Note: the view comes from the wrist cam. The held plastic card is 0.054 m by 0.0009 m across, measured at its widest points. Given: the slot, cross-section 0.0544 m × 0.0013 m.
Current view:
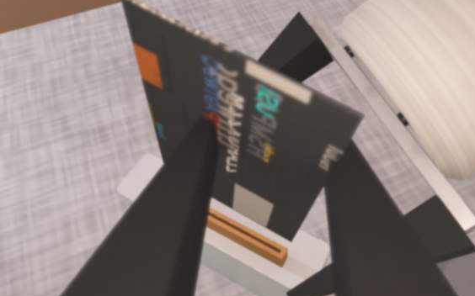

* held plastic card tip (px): (227, 205)
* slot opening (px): (226, 222)
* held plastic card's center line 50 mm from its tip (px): (231, 141)
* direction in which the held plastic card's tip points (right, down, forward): [-0.14, 0.50, 0.85]
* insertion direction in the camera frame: [0.00, 0.57, 0.82]
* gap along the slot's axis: 31 mm
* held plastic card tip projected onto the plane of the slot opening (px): (235, 234)

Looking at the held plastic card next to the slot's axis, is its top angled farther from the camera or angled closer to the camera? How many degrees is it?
closer, 6.4°

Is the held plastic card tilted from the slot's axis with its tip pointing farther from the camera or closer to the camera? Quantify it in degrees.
farther, 6.4°

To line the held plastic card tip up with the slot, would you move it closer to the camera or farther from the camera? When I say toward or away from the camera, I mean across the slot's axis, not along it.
farther

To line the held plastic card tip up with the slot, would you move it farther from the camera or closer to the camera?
farther

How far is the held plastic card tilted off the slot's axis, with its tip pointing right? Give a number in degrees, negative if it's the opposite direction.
-6.1

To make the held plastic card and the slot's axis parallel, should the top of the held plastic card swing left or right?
left

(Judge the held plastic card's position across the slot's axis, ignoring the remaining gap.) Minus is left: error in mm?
2 mm

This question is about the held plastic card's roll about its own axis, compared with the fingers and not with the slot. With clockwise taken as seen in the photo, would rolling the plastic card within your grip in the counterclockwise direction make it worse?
No

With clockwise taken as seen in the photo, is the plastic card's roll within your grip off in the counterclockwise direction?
No

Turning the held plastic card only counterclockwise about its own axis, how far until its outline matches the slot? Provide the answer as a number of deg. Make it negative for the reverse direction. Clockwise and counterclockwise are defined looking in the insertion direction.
-0.9

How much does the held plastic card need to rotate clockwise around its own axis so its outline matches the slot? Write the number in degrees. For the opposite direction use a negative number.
0.9
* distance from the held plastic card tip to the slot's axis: 7 mm
